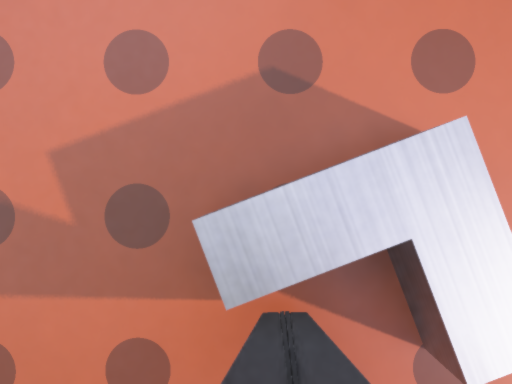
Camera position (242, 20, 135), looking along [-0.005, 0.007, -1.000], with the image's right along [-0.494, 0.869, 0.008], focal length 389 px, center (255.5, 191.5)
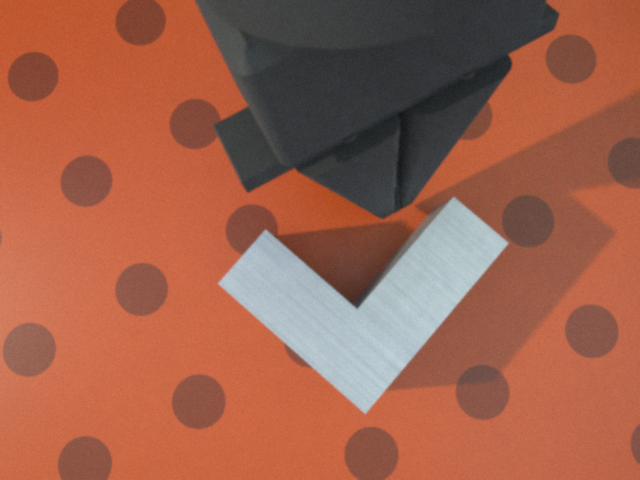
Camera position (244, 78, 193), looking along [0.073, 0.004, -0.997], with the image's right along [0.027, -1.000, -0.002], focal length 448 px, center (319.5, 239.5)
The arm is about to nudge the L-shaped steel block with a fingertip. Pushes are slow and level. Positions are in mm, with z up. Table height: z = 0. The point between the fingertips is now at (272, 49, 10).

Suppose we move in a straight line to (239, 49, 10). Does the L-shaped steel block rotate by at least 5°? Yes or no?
Yes
